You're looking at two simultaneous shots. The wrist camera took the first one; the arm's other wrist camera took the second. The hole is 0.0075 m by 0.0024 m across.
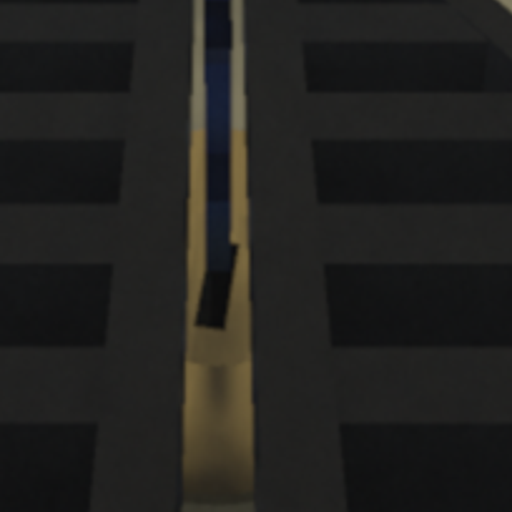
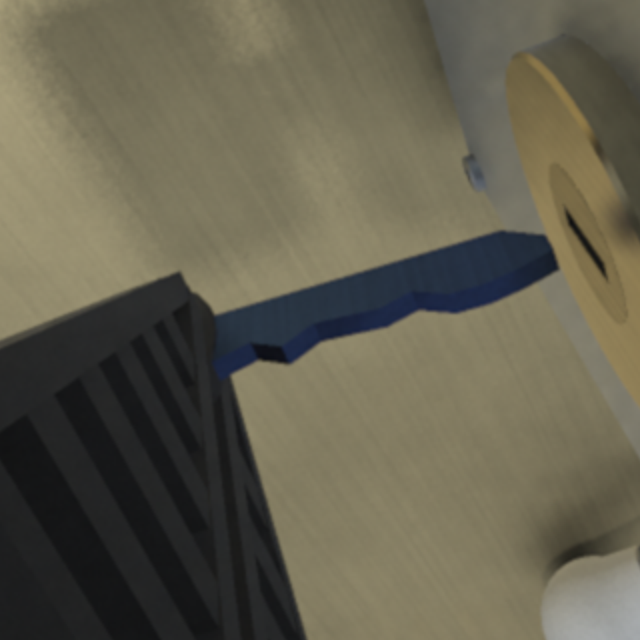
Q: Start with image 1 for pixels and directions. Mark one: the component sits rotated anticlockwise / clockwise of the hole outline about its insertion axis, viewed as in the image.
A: anticlockwise
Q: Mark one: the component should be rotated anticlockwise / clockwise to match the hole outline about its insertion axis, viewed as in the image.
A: clockwise
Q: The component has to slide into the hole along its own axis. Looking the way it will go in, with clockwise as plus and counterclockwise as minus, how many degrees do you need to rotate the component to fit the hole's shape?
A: +9°
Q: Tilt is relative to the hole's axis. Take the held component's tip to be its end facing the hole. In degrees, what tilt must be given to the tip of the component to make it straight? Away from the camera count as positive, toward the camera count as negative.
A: +5°
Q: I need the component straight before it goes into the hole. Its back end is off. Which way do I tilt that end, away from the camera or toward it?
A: Toward the camera.
